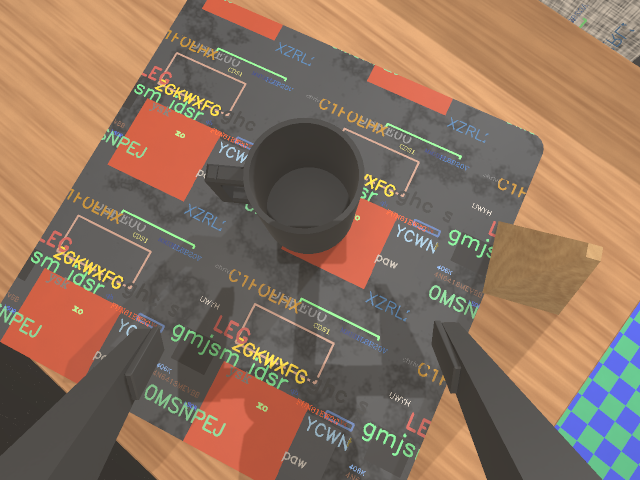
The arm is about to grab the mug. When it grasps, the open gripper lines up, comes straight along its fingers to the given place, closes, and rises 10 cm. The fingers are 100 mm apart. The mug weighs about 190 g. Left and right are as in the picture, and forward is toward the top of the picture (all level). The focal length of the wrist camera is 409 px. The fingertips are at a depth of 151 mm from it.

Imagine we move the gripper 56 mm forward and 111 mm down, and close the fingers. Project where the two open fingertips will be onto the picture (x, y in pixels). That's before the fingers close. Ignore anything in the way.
[232, 241] and [383, 237]

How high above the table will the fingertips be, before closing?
56 mm

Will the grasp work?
No
